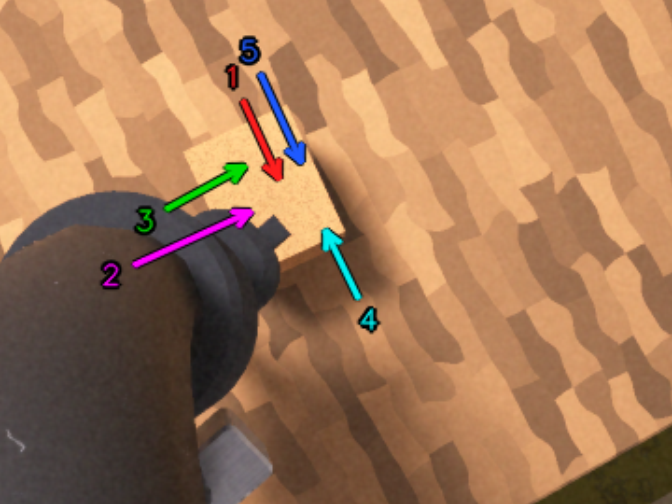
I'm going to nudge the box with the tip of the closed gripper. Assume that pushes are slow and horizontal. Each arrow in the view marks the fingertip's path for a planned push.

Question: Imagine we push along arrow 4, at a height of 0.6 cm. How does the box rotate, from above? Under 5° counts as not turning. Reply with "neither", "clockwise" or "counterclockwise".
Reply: counterclockwise
